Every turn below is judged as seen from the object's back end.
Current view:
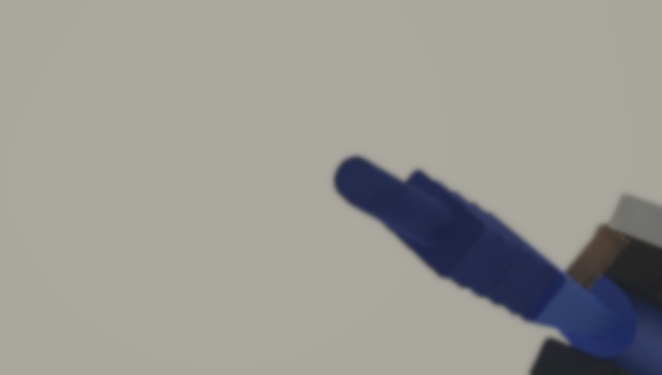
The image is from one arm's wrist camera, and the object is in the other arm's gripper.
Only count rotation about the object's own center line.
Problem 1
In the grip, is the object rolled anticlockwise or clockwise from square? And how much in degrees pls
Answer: Anticlockwise, 16 degrees
